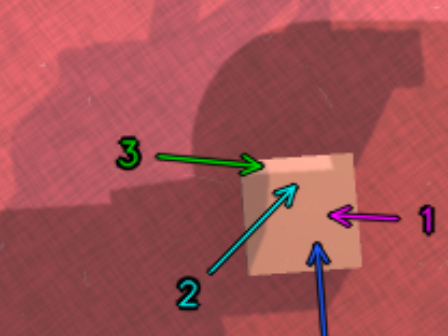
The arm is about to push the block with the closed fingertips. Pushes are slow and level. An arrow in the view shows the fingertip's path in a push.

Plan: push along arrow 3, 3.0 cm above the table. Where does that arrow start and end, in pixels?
From [158, 156] to [259, 166]

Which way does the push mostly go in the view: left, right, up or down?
right

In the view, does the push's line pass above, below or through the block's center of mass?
Above it

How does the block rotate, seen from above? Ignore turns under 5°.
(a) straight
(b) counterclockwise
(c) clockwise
c
